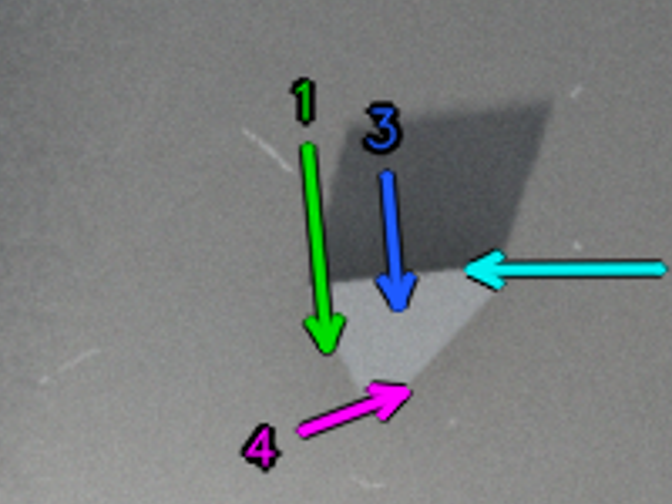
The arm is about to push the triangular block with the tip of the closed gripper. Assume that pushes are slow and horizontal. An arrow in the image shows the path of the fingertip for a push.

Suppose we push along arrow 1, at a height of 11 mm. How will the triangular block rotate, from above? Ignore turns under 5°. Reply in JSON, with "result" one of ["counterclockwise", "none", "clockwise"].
{"result": "counterclockwise"}
